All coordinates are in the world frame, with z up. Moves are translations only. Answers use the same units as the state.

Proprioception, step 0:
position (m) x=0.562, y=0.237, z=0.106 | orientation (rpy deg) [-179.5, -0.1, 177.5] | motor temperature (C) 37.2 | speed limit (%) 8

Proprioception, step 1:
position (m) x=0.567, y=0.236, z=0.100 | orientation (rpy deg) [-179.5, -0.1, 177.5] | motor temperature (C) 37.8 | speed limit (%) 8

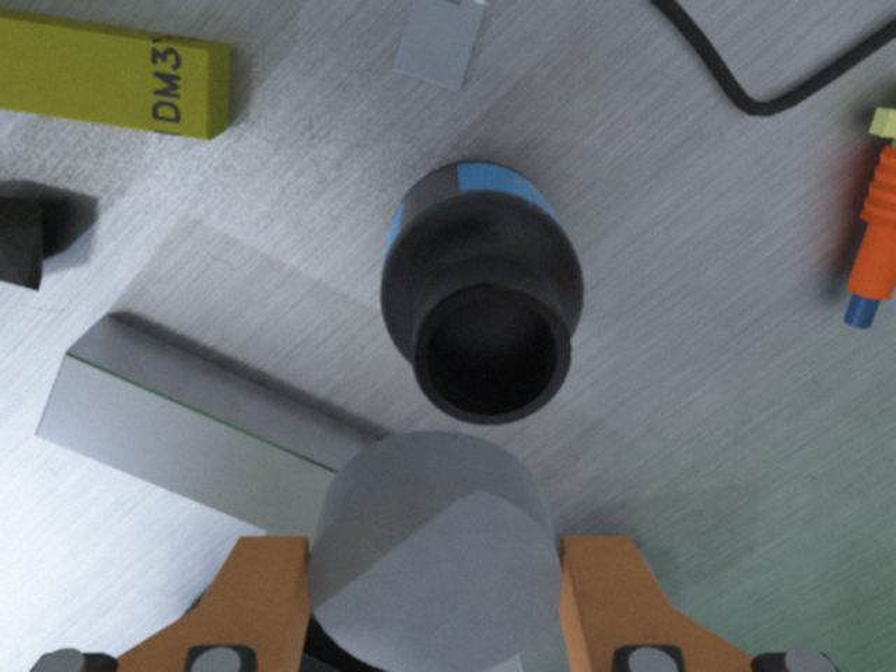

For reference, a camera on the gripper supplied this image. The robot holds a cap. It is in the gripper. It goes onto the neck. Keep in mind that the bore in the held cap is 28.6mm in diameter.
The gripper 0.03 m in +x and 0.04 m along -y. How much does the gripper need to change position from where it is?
x=0.030, y=-0.040, z=0.000

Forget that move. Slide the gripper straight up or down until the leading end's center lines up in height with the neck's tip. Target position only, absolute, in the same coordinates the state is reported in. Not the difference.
x=0.567, y=0.236, z=0.071
